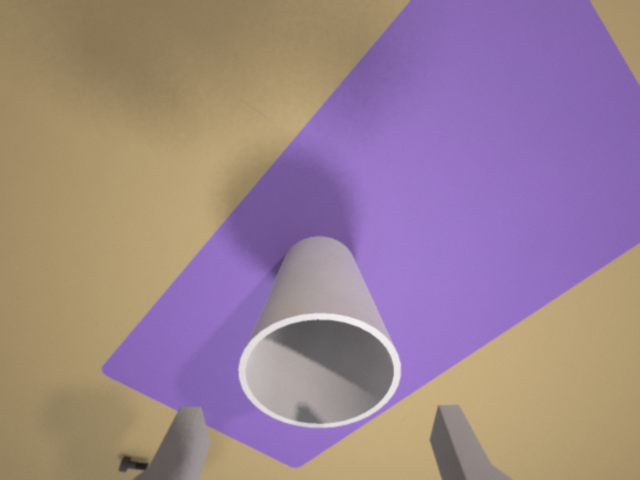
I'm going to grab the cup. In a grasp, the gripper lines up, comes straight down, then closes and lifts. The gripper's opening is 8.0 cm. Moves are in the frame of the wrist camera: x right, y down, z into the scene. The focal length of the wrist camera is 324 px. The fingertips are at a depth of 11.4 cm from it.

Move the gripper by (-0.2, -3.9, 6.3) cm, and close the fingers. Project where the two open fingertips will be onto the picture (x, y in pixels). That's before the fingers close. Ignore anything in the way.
(242, 288) and (388, 287)

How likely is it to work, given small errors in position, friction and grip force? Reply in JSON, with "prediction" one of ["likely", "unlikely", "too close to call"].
{"prediction": "unlikely"}

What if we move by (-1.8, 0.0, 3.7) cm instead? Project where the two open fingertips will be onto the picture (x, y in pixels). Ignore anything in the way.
(196, 379) and (367, 378)
